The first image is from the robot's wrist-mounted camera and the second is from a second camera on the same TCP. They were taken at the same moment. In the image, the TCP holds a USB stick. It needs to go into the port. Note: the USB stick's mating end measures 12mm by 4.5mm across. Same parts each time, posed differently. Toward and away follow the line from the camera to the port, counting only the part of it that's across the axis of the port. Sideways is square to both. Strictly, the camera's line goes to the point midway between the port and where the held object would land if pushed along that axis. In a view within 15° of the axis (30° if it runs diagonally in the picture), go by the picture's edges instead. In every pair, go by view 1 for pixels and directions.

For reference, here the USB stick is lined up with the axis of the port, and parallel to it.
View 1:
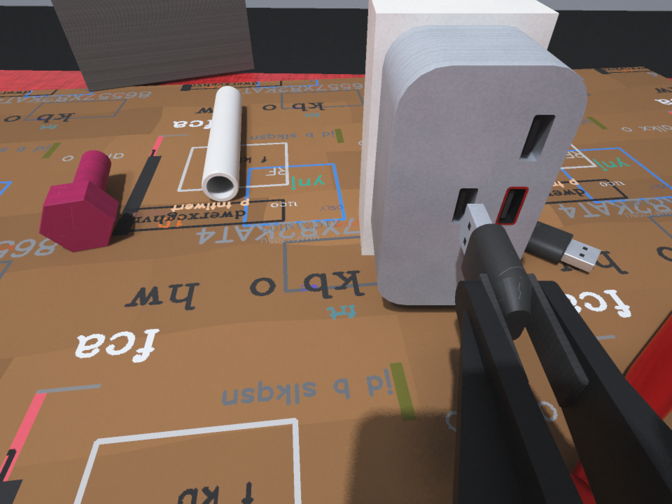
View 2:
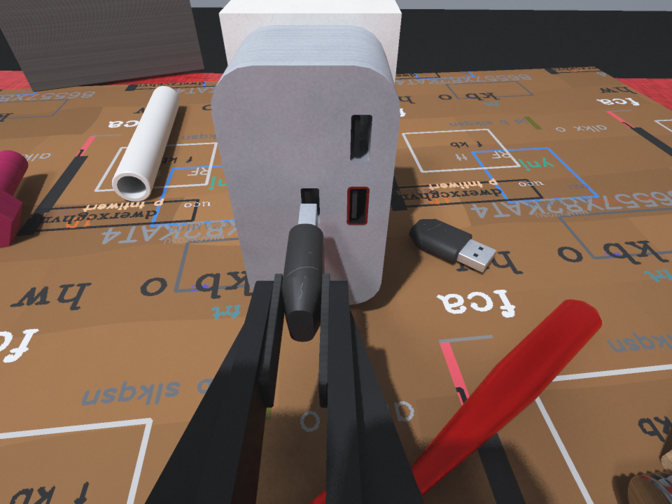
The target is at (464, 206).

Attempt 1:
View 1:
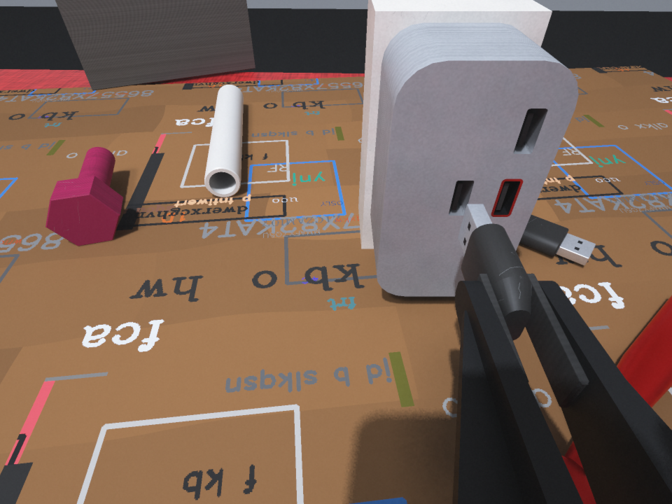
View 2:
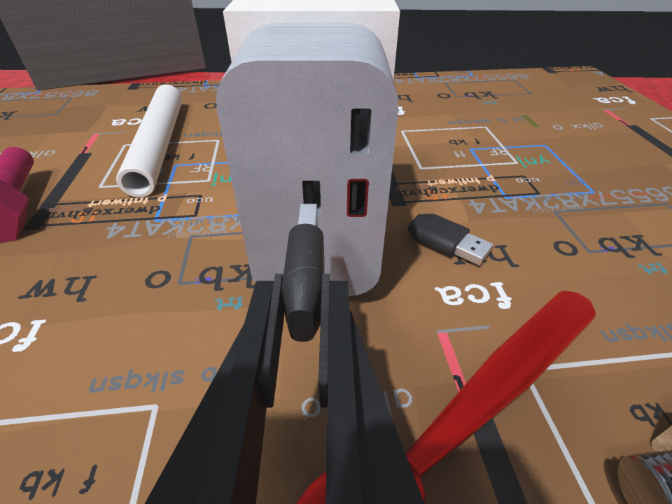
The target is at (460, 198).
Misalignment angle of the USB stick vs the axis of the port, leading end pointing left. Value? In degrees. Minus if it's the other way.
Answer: 0
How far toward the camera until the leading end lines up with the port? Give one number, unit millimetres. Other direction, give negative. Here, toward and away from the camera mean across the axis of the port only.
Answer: -0.3
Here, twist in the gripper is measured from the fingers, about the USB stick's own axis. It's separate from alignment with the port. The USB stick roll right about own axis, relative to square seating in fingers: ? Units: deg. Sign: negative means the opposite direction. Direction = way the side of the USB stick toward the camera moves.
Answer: 0
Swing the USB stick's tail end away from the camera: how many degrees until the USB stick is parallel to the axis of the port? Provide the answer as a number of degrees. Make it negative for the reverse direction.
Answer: 0
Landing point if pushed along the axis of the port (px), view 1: (460, 197)

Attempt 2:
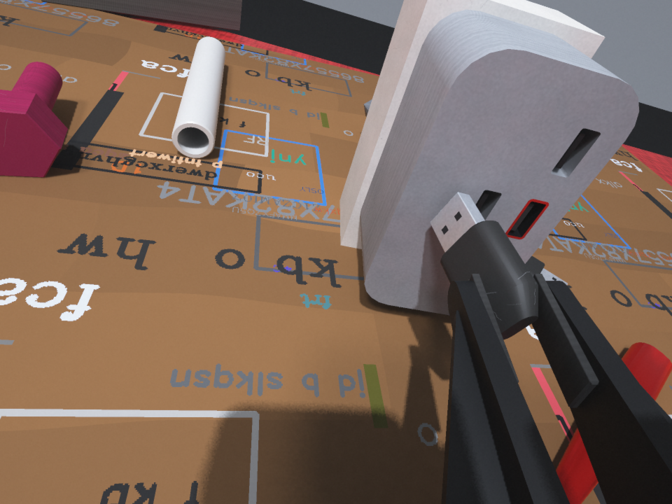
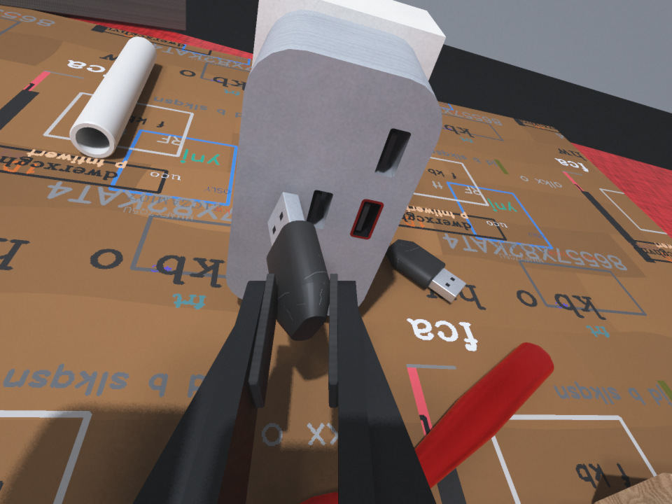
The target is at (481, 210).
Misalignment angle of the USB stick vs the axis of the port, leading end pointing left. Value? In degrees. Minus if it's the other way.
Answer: 7
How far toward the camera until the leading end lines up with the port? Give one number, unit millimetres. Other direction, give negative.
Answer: -6.1
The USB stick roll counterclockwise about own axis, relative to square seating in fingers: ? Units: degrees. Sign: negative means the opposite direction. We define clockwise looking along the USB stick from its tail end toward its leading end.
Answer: -27
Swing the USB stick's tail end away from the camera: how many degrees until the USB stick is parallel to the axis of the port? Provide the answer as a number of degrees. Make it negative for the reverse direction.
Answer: -16
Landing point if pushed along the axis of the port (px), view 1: (447, 205)

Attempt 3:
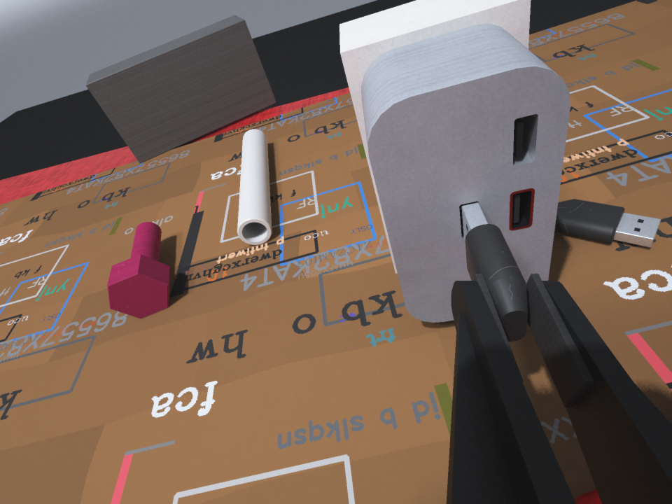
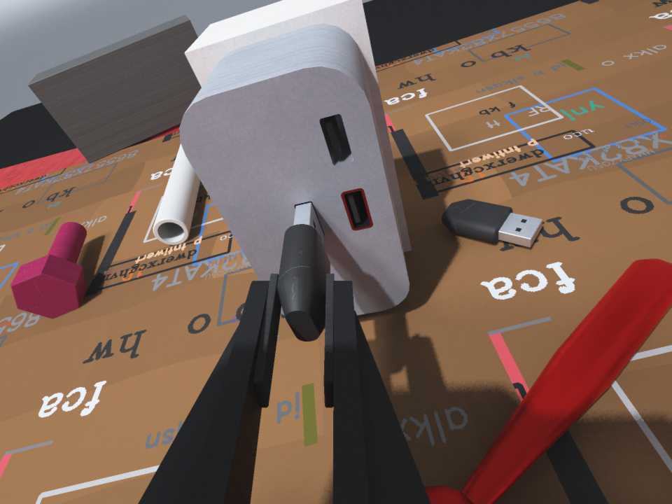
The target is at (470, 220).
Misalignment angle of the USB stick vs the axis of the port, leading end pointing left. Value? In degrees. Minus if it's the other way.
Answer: 0
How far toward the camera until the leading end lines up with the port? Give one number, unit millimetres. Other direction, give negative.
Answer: -0.1
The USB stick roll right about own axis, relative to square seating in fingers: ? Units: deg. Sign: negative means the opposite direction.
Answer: -15
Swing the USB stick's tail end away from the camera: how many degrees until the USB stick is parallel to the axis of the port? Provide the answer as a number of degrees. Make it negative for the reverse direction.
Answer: 0
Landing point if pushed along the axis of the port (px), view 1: (470, 220)
